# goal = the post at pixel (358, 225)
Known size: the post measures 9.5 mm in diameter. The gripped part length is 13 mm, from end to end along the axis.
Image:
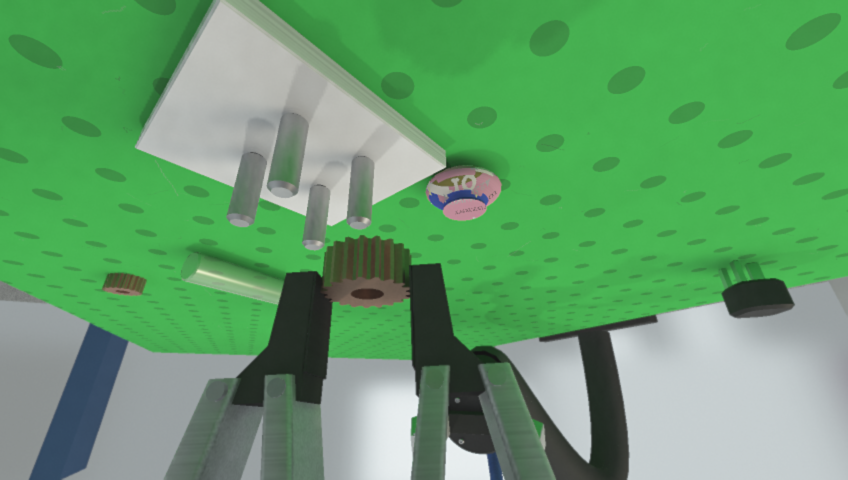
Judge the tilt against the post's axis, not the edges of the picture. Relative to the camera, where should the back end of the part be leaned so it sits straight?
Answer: Away from the camera
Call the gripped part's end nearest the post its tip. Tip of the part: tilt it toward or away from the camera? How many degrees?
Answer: Toward, 4°
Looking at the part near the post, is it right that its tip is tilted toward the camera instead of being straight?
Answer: No
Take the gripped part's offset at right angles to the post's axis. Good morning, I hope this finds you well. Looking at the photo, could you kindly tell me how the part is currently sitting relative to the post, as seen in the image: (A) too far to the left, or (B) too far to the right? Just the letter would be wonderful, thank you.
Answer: B
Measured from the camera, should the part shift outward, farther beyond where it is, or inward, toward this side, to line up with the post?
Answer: Outward
